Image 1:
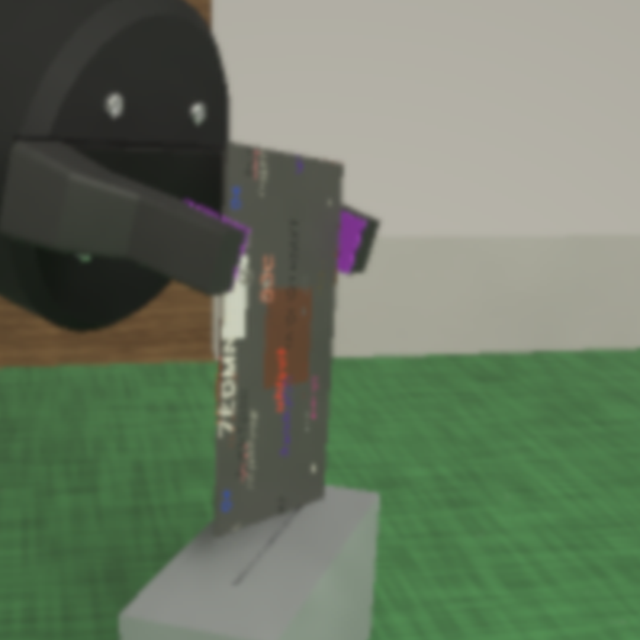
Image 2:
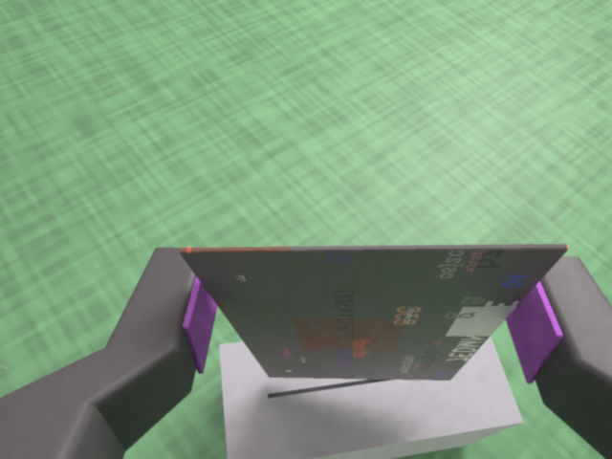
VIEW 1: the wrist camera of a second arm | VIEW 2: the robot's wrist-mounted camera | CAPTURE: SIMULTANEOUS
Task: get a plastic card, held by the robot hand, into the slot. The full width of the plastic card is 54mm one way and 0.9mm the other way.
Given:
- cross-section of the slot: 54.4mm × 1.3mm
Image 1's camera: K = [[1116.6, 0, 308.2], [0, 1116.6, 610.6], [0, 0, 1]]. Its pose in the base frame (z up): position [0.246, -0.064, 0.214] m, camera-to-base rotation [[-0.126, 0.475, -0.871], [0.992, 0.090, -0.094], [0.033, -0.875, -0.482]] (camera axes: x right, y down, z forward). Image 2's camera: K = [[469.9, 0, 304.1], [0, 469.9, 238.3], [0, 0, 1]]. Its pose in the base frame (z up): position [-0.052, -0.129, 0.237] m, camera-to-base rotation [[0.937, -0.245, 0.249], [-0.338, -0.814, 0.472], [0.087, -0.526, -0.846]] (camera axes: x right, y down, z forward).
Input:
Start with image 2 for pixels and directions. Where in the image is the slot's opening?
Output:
[354, 383]

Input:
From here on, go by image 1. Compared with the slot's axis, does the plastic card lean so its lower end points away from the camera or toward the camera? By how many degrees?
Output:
Toward, 10 deg

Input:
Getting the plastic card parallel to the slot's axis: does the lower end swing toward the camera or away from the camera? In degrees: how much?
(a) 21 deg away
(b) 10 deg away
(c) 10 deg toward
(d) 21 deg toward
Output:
b

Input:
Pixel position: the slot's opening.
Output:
[272, 539]

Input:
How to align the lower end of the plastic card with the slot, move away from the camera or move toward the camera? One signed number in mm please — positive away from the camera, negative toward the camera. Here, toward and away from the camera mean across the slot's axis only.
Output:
0.0

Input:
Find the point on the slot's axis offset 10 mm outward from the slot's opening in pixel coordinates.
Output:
[273, 504]

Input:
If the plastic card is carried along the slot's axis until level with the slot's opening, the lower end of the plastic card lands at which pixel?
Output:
[272, 539]

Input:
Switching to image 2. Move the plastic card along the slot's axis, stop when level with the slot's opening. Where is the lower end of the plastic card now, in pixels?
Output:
[354, 383]

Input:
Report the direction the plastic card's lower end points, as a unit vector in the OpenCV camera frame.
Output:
[0.09, 0.47, 0.88]

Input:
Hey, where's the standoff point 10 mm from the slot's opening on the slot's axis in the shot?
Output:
[360, 374]

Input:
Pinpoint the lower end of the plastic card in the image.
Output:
[358, 377]

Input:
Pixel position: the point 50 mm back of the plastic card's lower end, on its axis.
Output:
[361, 326]

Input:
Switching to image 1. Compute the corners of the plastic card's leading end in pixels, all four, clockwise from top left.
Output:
[216, 536], [318, 499], [321, 500], [219, 536]

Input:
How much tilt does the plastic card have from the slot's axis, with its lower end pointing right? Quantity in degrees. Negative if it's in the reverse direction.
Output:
-1

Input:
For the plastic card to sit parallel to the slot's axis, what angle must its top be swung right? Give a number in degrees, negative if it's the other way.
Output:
-1

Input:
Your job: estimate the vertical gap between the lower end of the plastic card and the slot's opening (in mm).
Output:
6.5 mm

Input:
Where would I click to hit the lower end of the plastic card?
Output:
[272, 516]

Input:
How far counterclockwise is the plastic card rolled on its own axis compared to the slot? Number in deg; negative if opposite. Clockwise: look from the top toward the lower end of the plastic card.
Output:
-11
